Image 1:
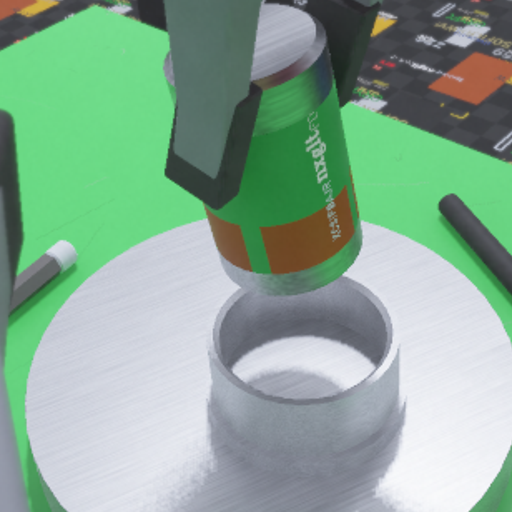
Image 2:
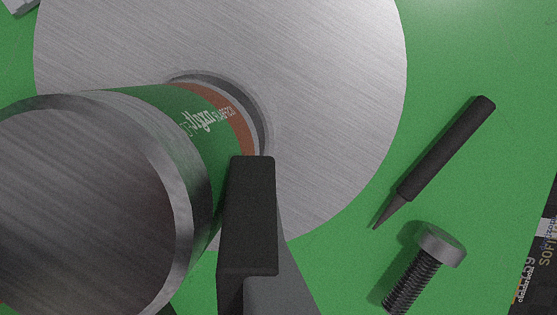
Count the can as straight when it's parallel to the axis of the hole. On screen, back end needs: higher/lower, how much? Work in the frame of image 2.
Lower, 5°
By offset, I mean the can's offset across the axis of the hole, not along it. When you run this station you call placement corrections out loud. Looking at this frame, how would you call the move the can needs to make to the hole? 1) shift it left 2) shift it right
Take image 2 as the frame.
1
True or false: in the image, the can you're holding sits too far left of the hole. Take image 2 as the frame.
False
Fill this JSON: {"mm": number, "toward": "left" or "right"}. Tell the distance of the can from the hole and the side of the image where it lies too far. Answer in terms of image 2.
{"mm": 4, "toward": "right"}
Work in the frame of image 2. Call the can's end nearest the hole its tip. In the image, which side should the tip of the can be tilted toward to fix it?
Left
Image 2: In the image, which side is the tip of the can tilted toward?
Right
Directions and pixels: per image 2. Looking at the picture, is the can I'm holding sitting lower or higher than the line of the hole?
higher
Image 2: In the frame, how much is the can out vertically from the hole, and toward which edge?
4 mm, toward the top edge
